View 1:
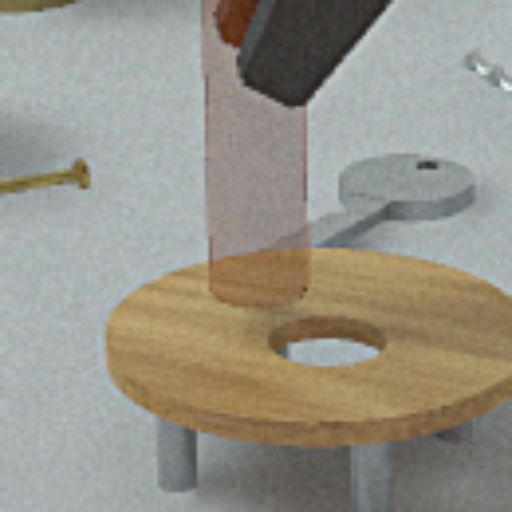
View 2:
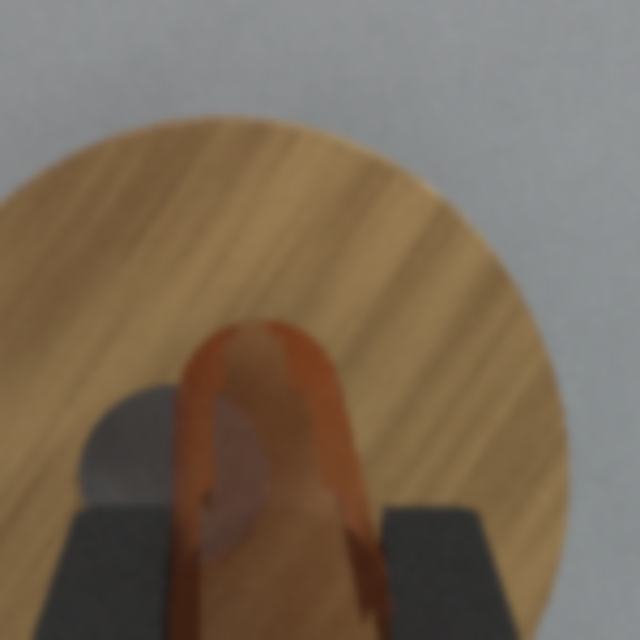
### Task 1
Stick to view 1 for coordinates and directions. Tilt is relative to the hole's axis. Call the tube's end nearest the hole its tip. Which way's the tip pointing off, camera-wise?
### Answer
Toward the camera.
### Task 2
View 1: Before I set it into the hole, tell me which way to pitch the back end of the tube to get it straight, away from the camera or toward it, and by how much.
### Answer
Toward the camera by 2°
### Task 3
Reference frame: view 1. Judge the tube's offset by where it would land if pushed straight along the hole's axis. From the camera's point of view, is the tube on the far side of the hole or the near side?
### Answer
The far side
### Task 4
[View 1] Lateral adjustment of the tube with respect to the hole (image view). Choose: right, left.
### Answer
Right
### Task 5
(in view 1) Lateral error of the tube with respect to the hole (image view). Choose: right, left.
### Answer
Left
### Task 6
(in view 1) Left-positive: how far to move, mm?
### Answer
-8.4 mm
